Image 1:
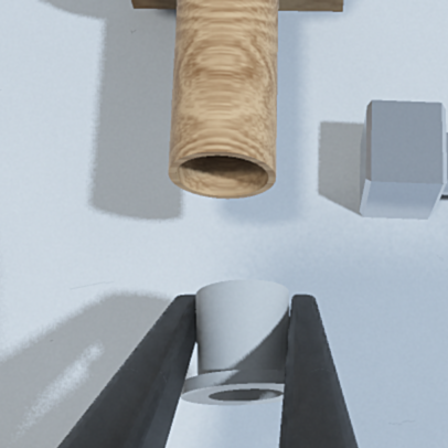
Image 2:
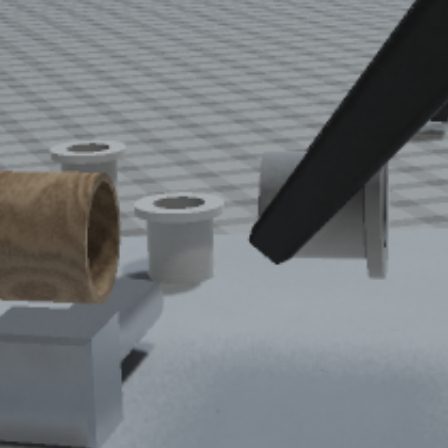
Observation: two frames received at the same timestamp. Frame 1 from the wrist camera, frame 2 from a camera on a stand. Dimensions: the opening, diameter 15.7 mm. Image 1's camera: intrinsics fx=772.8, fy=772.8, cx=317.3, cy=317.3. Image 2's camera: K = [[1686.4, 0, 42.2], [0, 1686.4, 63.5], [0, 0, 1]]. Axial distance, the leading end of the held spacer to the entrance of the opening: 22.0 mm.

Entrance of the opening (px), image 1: [222, 176]
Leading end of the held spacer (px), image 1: [242, 293]
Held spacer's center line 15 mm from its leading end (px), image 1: [245, 388]
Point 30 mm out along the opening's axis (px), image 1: [216, 349]
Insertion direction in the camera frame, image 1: [0.00, -0.96, 0.26]
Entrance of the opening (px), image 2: [103, 238]
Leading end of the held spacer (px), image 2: [265, 204]
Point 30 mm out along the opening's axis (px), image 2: [320, 244]
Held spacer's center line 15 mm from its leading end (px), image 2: [377, 205]
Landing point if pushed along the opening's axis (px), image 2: [109, 200]
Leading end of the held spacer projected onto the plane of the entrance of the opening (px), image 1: [245, 165]
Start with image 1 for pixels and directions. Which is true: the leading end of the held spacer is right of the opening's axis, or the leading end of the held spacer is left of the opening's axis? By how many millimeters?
Right, 4 mm
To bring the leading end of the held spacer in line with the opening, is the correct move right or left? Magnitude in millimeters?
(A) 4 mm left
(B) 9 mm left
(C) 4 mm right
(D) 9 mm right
A
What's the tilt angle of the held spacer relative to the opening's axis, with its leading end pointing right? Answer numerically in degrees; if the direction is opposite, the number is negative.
-3
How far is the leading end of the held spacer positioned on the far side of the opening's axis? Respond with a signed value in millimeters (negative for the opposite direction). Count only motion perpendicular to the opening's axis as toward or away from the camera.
-5
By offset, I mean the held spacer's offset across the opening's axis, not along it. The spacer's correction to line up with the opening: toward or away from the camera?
Away
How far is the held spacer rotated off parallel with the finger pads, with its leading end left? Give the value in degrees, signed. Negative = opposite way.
3
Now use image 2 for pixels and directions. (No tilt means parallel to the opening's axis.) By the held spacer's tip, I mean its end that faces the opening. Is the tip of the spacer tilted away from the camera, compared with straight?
No
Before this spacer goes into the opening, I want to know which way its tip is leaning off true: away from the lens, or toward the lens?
Toward the lens
